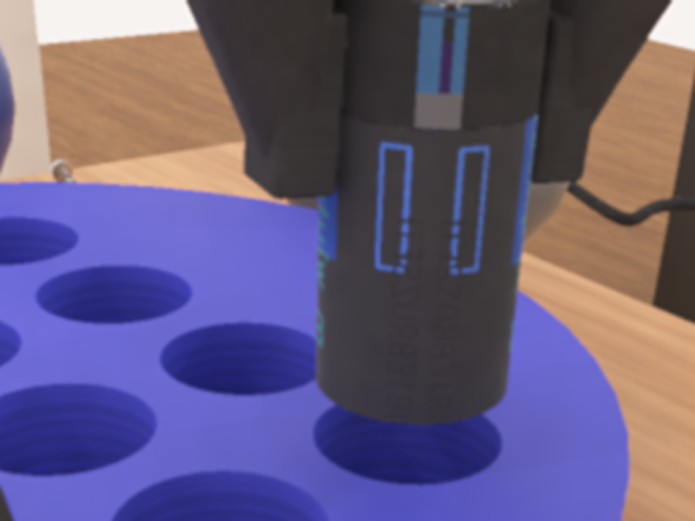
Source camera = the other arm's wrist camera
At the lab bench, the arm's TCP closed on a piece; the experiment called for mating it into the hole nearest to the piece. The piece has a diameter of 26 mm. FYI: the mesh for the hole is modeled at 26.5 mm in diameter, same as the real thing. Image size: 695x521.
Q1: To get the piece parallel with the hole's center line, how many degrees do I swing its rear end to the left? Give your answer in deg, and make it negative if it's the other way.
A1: -0.4
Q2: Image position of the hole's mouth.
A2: (407, 435)
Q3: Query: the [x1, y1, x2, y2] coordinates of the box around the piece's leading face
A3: [316, 341, 507, 426]
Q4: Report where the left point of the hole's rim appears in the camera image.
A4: (313, 429)
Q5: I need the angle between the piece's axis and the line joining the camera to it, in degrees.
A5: 64.1°
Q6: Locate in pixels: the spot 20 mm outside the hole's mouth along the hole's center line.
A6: (416, 301)
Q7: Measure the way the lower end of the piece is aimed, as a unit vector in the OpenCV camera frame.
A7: [-0.04, 0.86, 0.52]
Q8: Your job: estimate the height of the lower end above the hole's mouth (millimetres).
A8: 8 mm
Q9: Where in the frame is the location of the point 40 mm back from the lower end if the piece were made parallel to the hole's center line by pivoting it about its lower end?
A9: (432, 75)
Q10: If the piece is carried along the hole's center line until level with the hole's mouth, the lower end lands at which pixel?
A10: (407, 435)
